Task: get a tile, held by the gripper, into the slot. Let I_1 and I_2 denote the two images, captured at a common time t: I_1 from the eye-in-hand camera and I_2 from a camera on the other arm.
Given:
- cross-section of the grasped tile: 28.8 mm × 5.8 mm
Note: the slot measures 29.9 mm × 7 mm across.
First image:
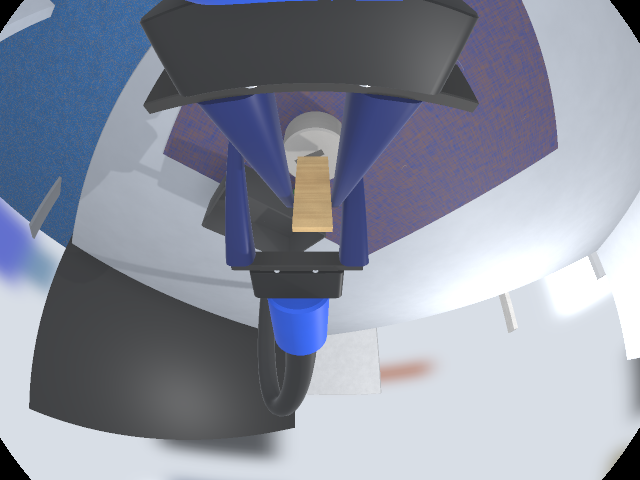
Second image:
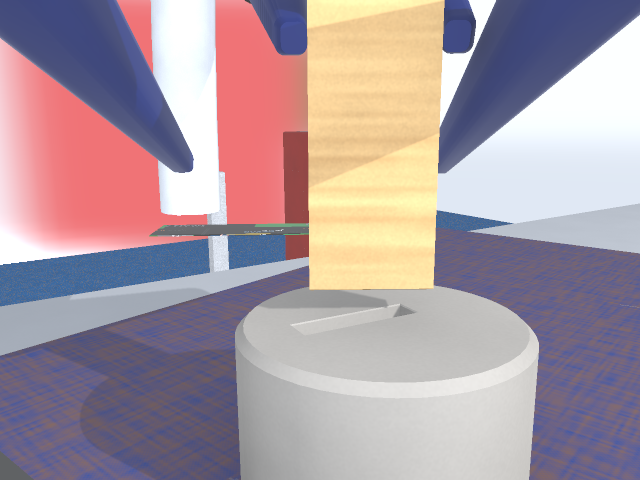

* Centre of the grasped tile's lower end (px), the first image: (312, 158)
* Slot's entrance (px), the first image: (309, 157)
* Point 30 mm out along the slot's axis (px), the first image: (308, 177)
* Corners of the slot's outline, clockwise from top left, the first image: (294, 160), (321, 149), (324, 154), (297, 165)
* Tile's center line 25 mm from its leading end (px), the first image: (312, 175)
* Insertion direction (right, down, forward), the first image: [0.00, -0.82, 0.57]
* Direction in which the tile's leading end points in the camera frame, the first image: [-0.01, -0.82, 0.57]
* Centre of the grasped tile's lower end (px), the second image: (370, 286)
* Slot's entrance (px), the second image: (356, 318)
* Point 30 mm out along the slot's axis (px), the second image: (356, 190)
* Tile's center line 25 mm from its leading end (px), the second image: (371, 180)
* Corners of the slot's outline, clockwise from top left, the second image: (291, 324), (399, 304), (417, 312), (305, 334)
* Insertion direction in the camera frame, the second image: [0.01, 0.98, 0.21]
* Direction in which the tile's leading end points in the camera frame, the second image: [0.00, 0.98, 0.20]
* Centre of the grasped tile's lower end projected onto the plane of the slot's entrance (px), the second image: (369, 313)
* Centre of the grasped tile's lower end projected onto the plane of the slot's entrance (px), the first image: (312, 154)

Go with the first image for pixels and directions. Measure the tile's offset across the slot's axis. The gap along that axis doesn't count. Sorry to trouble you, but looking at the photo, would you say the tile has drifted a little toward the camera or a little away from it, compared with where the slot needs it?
toward

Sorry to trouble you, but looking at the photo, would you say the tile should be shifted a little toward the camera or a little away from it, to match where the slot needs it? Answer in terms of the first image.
away

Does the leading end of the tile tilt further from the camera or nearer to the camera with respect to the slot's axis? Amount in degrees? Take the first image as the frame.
0.1 degrees further

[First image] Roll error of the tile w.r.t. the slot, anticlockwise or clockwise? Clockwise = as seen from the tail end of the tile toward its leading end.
Clockwise

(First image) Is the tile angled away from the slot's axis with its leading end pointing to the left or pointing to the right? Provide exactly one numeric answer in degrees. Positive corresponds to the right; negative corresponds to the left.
-0.3

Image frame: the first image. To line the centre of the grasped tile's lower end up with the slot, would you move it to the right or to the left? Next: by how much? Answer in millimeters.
3.5 mm left
